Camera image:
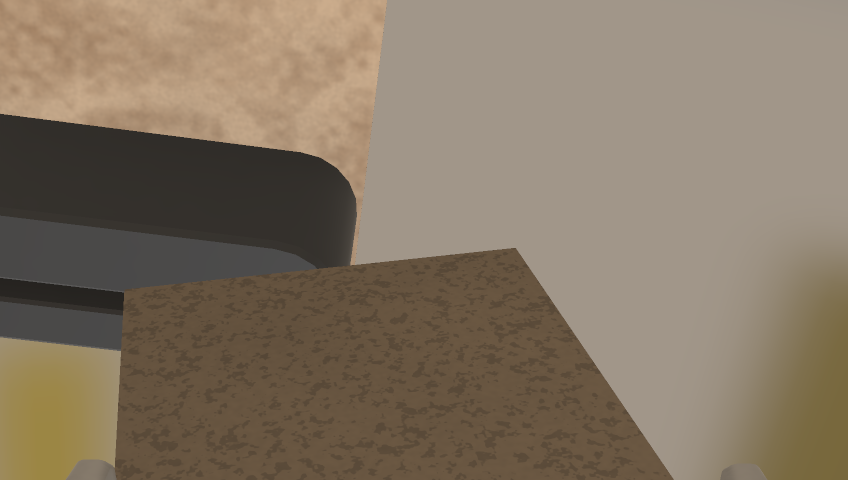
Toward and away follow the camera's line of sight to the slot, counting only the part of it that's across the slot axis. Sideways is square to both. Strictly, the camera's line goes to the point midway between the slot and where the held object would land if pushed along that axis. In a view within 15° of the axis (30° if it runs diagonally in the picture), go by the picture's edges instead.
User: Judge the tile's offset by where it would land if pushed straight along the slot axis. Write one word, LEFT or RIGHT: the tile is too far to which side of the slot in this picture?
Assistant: RIGHT

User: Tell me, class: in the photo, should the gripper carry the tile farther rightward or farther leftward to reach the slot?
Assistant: It should carry it farther leftward.

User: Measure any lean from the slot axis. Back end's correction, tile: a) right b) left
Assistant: b

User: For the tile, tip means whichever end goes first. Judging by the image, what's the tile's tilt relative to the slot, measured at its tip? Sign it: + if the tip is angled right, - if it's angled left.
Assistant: -12°

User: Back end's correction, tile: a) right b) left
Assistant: b

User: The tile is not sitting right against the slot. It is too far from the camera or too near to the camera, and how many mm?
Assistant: Too near to the camera, by 20.8 mm.

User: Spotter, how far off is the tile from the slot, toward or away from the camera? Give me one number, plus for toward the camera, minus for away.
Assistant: +20.8 mm

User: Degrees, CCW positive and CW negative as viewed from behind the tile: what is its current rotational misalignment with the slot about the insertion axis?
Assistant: 7°

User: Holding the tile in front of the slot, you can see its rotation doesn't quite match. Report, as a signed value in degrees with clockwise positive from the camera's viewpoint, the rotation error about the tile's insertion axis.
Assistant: -7 degrees

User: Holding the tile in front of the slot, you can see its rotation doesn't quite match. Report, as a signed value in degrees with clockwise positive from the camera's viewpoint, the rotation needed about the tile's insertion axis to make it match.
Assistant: +7 degrees
